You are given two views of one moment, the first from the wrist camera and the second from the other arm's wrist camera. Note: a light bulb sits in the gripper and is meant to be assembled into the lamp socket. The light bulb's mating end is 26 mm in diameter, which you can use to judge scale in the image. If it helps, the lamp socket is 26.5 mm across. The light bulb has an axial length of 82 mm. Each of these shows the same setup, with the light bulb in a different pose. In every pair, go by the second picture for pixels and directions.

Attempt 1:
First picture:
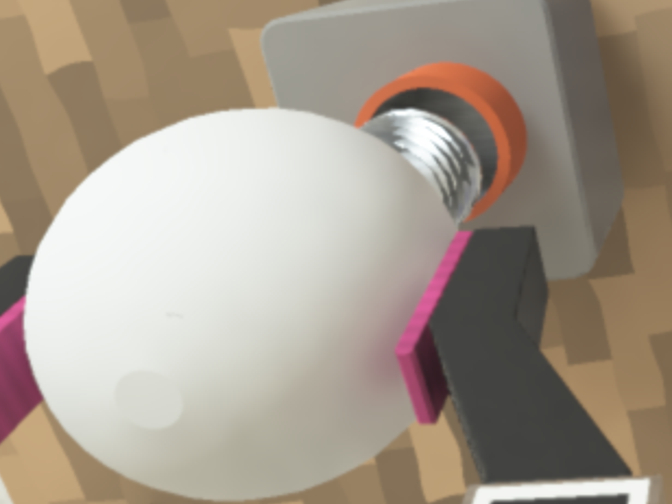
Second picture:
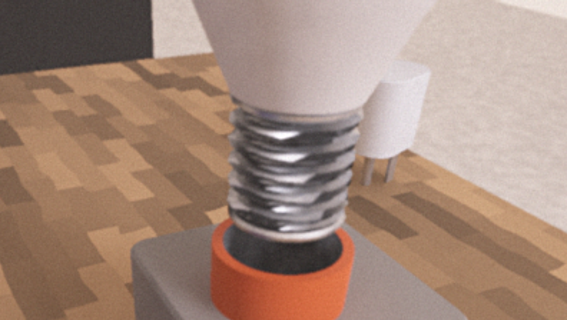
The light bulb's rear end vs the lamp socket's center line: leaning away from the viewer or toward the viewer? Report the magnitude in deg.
away, 0.1°

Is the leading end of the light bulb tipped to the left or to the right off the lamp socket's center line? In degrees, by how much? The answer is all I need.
right, 0.4°

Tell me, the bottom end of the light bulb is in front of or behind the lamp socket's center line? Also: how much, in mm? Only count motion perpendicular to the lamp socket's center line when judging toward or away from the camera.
behind, 2.4 mm

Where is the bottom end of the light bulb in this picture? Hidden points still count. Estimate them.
(285, 215)

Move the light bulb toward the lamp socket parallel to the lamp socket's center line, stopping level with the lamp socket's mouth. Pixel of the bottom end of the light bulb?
(282, 236)

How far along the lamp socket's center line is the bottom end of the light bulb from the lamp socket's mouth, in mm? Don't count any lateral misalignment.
5.3 mm

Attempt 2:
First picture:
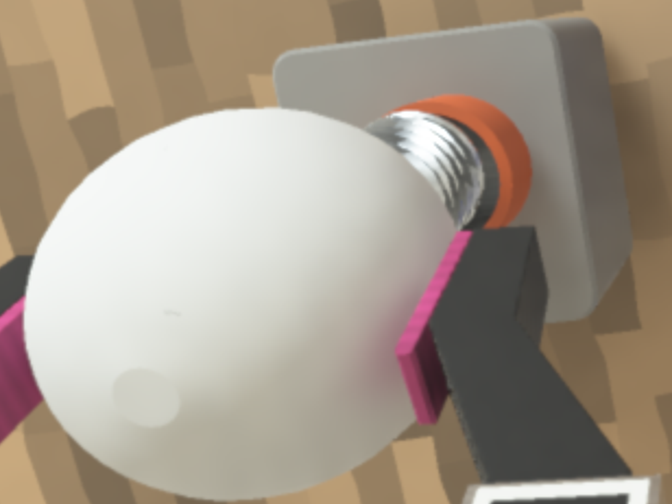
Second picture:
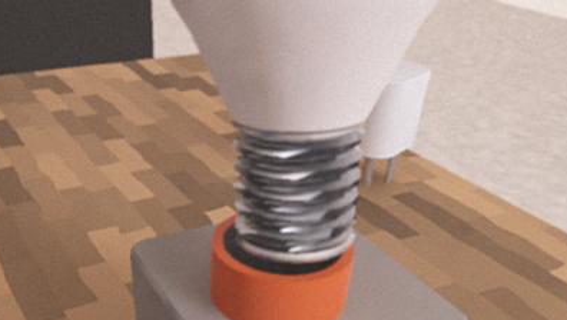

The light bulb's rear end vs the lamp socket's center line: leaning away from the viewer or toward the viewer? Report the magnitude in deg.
away, 5.2°

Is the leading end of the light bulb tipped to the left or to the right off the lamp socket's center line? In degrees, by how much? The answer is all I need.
right, 4.5°

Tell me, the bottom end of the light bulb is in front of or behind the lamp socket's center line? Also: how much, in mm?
in front, 0.9 mm

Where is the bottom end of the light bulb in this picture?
(293, 238)

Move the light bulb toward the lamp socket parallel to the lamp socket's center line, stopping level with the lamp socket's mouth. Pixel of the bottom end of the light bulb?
(293, 245)

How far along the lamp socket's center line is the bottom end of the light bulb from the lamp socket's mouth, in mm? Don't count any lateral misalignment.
1.6 mm

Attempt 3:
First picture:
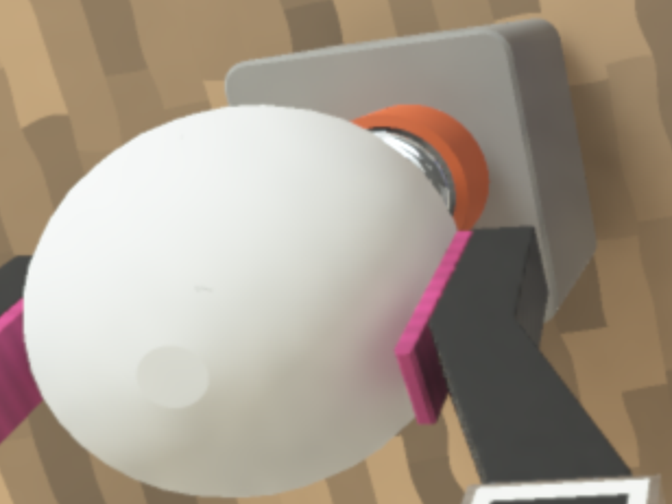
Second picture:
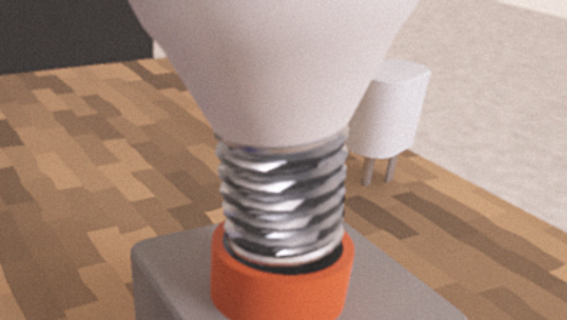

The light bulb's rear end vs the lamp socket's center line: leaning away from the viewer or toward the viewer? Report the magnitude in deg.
toward, 3.2°

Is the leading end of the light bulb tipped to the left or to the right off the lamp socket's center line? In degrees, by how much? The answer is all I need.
right, 7.0°

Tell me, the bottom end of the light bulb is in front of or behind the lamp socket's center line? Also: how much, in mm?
in front, 0.1 mm

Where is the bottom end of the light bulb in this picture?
(283, 235)

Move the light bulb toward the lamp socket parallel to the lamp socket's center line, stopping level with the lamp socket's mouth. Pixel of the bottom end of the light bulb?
(283, 242)

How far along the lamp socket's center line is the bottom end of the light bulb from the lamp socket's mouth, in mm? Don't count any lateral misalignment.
1.7 mm

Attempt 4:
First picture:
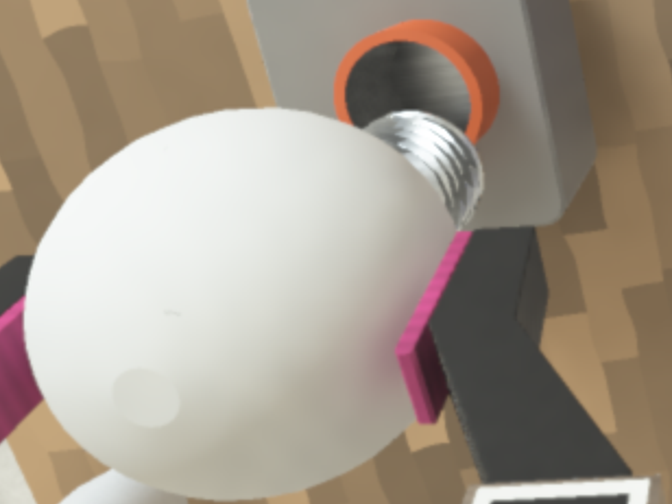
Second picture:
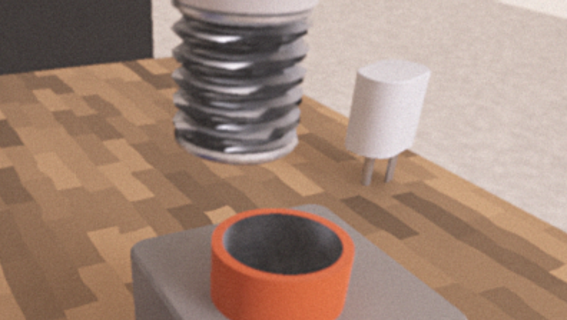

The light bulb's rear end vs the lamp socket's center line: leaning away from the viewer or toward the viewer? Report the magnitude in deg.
toward, 0.3°

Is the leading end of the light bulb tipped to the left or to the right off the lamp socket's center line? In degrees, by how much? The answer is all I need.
left, 0.7°

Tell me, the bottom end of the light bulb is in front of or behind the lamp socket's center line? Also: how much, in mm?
behind, 4.9 mm

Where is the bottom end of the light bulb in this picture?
(235, 140)

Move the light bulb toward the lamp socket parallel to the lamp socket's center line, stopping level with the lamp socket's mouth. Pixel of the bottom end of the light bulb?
(230, 227)

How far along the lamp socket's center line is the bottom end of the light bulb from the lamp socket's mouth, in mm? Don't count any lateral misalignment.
19.9 mm

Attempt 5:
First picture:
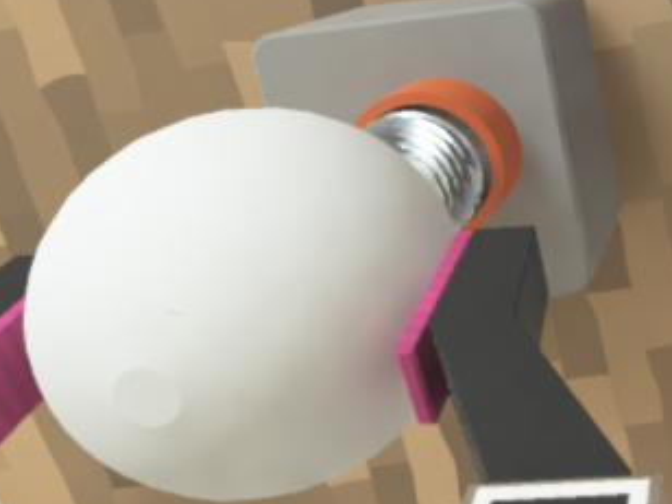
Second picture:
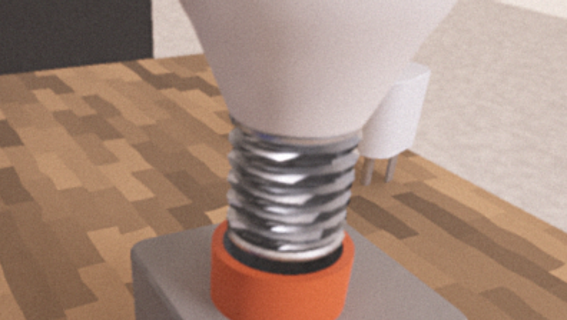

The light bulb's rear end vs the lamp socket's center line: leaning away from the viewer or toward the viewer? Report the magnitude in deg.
toward, 0.1°

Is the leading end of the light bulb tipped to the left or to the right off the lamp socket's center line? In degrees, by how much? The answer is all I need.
right, 0.1°

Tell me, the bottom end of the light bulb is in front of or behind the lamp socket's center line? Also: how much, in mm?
0.0 mm

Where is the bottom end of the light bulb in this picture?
(283, 232)

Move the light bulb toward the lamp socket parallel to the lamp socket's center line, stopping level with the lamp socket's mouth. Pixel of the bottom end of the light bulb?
(282, 241)

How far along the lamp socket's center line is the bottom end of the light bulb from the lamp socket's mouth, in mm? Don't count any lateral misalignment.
2.3 mm
